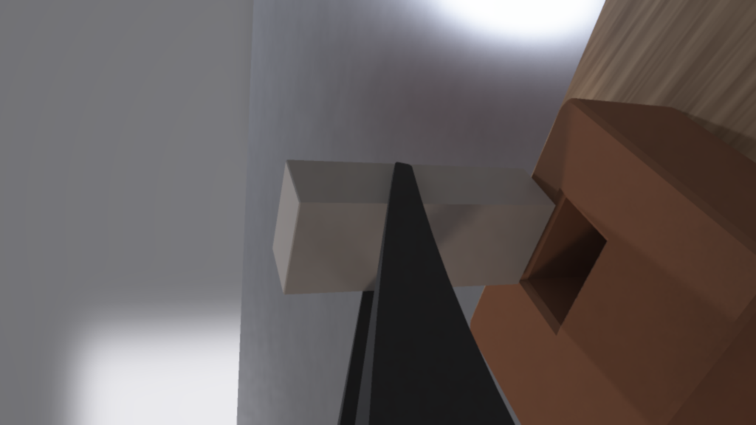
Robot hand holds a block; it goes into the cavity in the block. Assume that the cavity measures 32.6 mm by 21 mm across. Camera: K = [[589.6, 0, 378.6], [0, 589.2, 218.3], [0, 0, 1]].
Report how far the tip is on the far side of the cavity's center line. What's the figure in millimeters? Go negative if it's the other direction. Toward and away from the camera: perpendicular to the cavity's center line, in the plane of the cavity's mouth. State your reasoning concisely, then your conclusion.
Tip at (521, 226), cavity at (558, 262)
Gap along the axis ≈ 1.0 mm
Pushed straight in, it lands at (524, 226)
Its miss has a component of 32.6 px further from the camera
Scale that way ≈ 1.98 px/mm
Offset = 32.6 / 1.98 = 16.5 mm
Answer: +16.5

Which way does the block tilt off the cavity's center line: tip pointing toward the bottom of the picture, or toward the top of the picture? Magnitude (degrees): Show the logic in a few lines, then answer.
Tip at (521, 226)
50 mm back along its center line: (377, 227)
If it were straight, that would be at (377, 227)
The difference has a component of 0.0 px toward the top of the picture
At about 3.4 px/mm, that's 0.0 / 3.4 = 0.0 mm
Its back end leans asin(0.0 / 50) = 0° that way
Answer: 0°

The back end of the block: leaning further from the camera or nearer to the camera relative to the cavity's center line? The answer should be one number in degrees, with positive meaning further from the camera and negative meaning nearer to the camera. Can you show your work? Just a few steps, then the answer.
If it were straight, the block would be seen about 55° from end-on
It's seen about 55° from end-on
Its back end leans 55 - 55 = 0°
Answer: 0

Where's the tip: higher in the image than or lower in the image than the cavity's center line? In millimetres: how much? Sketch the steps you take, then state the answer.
Tip at (521, 226), cavity at (558, 262)
Gap along the axis ≈ 1.0 mm
Pushed straight in, it lands at (524, 226)
Its miss has a component of 35.8 px toward the top of the picture
Scale that way ≈ 3.22 px/mm
Offset = 35.8 / 3.22 = 11.1 mm
Answer: 11.1 mm higher
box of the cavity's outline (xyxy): [522, 196, 601, 326]
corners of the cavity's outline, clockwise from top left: (560, 196), (601, 240), (555, 326), (522, 279)
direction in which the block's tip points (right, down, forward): [0.93, 0.00, 0.36]
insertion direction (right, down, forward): [0.93, 0.00, 0.36]
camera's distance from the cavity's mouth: 18.4 cm
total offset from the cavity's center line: 19.9 mm
